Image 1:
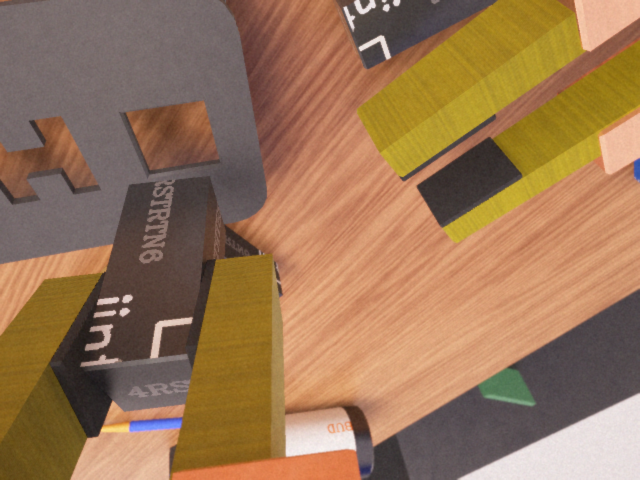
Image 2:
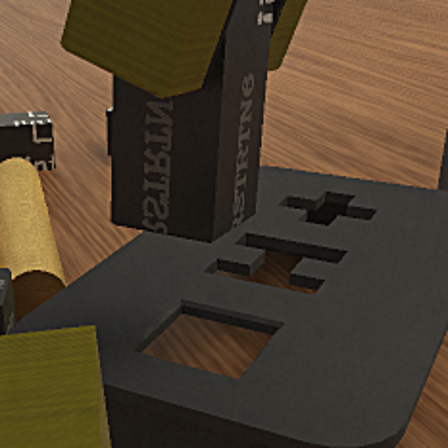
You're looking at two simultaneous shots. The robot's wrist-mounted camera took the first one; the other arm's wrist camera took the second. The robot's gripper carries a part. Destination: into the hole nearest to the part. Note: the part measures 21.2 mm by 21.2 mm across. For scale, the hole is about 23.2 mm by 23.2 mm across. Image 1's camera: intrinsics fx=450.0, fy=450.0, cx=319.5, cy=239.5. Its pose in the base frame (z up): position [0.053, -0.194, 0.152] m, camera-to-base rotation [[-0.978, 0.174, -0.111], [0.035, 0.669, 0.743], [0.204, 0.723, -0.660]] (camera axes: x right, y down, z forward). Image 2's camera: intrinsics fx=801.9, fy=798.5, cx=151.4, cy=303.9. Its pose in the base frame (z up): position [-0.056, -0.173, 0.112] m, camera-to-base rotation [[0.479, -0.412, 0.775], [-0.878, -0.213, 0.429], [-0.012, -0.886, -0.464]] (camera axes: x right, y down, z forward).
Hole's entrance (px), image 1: (175, 141)
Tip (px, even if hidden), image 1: (180, 207)
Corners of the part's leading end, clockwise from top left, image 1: (133, 184), (207, 176), (223, 227), (156, 234)
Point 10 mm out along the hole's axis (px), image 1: (175, 160)
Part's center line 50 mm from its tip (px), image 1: (157, 372)
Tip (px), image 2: (184, 221)
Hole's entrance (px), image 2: (207, 335)
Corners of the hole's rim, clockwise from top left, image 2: (131, 348), (181, 301), (279, 323), (238, 376)
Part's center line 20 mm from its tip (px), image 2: (190, 118)
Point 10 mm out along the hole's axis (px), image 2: (208, 292)
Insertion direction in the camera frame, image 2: [0.01, 0.89, 0.46]
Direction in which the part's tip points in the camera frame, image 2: [-0.03, 0.92, 0.39]
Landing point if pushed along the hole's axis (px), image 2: (183, 330)
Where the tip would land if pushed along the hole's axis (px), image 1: (180, 155)

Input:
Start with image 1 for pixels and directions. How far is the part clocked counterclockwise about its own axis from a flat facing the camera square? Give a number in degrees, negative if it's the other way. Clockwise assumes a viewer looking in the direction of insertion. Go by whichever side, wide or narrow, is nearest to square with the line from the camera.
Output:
21

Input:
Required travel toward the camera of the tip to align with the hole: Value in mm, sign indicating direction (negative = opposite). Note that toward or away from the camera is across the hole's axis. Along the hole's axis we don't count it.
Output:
5

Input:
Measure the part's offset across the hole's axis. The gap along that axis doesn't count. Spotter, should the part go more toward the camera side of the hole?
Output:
Yes

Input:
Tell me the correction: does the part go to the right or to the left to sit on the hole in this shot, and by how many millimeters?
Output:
To the left, 2 millimeters

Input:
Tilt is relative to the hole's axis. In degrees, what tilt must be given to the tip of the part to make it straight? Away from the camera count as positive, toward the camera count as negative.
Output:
+2°

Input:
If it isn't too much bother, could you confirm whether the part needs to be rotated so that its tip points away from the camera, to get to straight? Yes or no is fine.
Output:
Yes

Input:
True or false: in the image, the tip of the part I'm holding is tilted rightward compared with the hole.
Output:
True

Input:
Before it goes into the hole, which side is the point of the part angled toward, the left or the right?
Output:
It's angled toward the right.
